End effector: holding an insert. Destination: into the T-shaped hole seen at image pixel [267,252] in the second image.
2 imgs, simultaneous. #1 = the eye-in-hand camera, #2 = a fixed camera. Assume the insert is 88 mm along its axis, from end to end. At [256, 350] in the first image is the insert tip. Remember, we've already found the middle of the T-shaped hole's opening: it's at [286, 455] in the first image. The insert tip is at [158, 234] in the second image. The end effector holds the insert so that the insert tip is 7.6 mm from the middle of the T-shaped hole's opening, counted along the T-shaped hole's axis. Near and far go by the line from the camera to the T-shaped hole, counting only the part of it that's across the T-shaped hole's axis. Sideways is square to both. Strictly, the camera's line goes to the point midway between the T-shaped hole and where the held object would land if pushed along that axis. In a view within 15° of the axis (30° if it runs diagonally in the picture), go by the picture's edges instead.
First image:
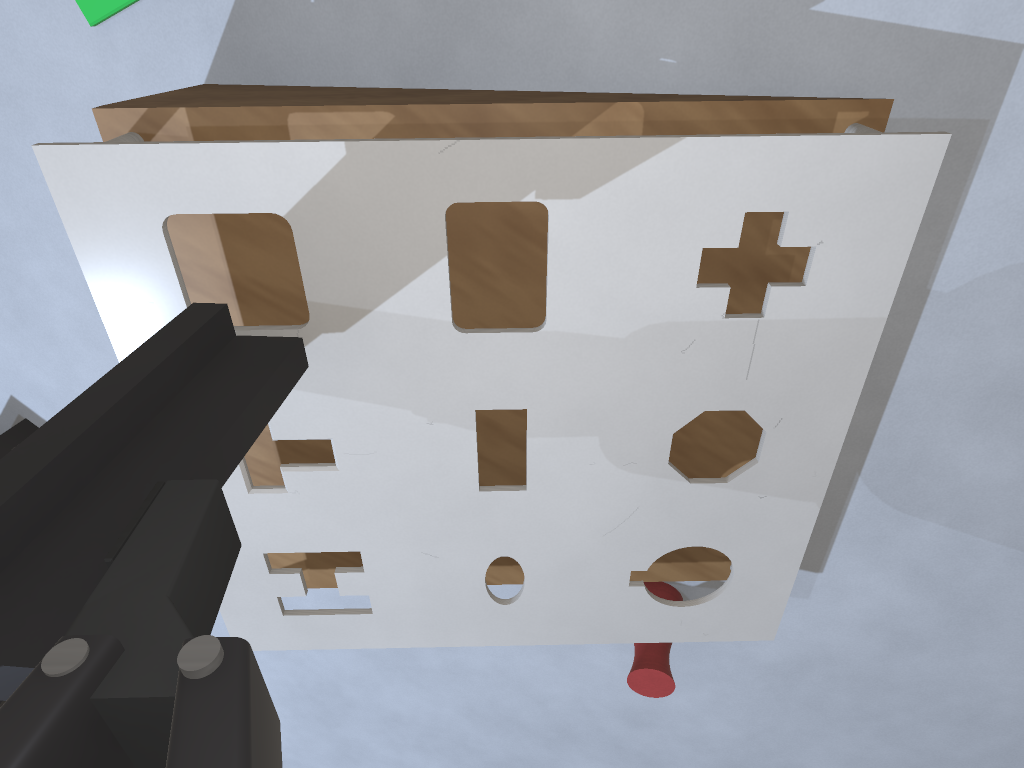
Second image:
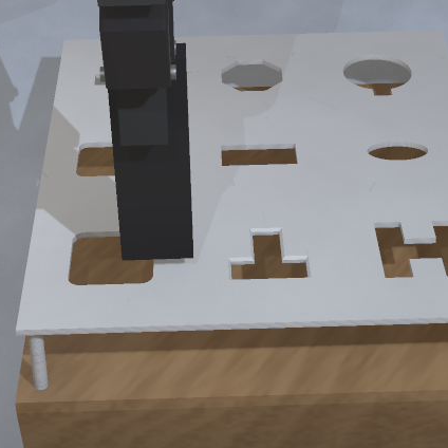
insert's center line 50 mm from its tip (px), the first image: [135, 485]
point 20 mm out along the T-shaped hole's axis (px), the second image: [267, 208]
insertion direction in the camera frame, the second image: [0.01, 0.87, 0.49]
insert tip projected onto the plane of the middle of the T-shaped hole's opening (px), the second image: [158, 250]
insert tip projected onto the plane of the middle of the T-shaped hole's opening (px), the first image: [266, 336]
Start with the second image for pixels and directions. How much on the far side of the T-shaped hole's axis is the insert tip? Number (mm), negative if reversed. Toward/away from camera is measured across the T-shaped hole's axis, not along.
2.6
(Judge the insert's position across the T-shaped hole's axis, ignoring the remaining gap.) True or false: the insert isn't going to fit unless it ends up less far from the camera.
True
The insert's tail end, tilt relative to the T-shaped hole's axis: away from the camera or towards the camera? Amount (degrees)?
towards, 6°
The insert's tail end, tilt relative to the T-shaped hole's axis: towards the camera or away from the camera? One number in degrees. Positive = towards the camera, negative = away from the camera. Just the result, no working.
6
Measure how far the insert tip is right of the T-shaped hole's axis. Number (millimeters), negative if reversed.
-39.8
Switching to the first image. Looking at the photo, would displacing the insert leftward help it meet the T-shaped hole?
No
